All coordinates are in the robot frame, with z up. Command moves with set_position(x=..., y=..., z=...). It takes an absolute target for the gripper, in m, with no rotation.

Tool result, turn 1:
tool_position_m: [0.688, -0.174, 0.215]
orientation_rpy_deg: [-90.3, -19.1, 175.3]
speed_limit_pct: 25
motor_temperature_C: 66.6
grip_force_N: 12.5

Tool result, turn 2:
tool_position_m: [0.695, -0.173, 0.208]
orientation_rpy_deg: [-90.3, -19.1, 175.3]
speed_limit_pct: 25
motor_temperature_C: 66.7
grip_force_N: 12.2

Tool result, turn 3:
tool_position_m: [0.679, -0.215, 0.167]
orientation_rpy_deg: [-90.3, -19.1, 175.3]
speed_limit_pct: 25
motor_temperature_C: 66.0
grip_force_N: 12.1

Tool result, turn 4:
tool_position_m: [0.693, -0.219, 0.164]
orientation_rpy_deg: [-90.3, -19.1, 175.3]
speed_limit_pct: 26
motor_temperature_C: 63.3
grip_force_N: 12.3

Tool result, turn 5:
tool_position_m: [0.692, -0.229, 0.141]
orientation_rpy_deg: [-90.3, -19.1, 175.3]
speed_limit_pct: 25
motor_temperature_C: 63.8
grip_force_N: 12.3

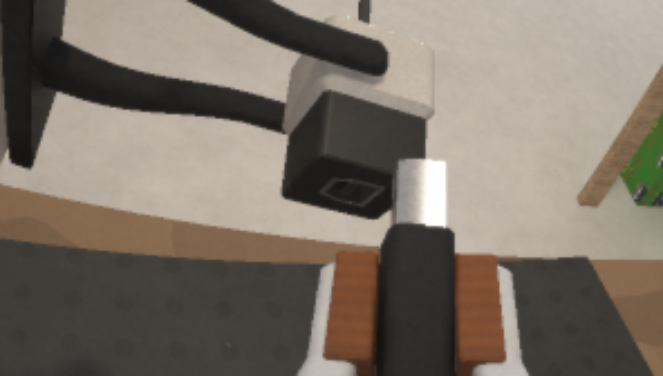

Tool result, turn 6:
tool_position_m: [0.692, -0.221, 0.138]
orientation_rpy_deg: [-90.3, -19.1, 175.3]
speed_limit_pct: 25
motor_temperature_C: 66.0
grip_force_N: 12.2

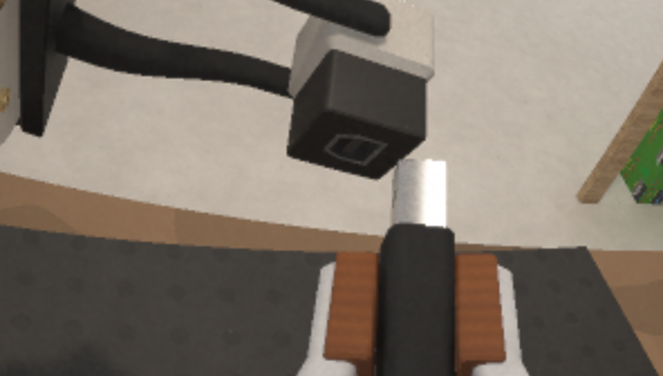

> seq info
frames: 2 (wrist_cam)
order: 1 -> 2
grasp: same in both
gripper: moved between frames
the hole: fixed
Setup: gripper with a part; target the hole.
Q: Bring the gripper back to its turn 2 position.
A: set_position(x=0.695, y=-0.173, z=0.208)

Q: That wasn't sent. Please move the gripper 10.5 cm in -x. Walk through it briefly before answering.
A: Now at [0.692, -0.221, 0.138]
Move by [-0.105, 0.000, 0.000]
x: 0.692 - 0.105 = 0.587
y: -0.221 + 0.000 = -0.221
z: 0.138 + 0.000 = 0.138
Final answer: set_position(x=0.587, y=-0.221, z=0.138)
